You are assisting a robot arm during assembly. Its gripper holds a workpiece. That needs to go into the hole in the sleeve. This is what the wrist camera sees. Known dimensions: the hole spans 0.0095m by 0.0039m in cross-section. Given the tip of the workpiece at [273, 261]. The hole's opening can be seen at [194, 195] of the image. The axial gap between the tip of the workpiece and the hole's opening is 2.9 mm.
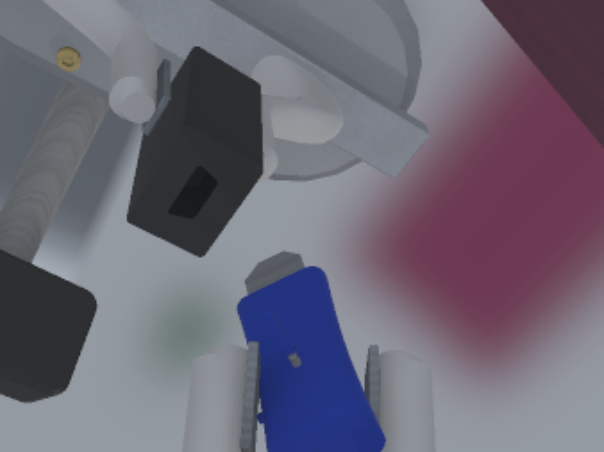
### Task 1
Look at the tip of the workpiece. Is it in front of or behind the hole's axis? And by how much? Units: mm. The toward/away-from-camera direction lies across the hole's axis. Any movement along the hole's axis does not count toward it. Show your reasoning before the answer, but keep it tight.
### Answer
Tip at [273, 261], hole at [194, 195]
Gap along the axis ≈ 2.9 mm
Pushed straight in, it lands at [272, 250]
Its miss has a component of 52.6 px away from the viewer
Scale that way ≈ 5.61 px/mm
Offset = 52.6 / 5.61 = 9.4 mm
So: Behind, 9.4 mm
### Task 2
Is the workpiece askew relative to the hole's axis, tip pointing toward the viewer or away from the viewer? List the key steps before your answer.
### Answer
If it were straight, the workpiece would be seen about 35° from end-on
It's seen about 31° from end-on
Its tail end leans 35 - 31 = 4° toward the viewer, so its tip points away from the viewer
So: Away
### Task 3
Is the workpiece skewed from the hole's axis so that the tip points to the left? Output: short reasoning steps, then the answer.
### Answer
Tip at [273, 261]
30 mm back along its center line: [306, 380]
If it were straight, that would be at [278, 396]
The difference has a component of 26.5 px to the right
At about 7.91 px/mm, that's 26.5 / 7.91 = 3.4 mm
Its tail end leans asin(3.4 / 30) = 7° that way, so its tip points to the left
So: Yes
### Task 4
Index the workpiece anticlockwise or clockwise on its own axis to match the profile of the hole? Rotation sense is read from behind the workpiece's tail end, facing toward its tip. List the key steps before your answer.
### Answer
Across its tip, its midline runs from [260, 267] to [286, 255]
Matched to the hole, that would run from [265, 272] to [280, 250]
So it's rolled about 32° clockwise
So: Anticlockwise
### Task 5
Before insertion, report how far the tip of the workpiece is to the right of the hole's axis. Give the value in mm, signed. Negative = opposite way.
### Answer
11.8
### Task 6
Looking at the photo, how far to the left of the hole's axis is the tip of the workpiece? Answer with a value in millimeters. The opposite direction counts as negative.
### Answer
-11.8
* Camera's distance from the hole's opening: 13.3 cm
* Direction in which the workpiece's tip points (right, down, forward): [-0.23, -0.57, 0.79]
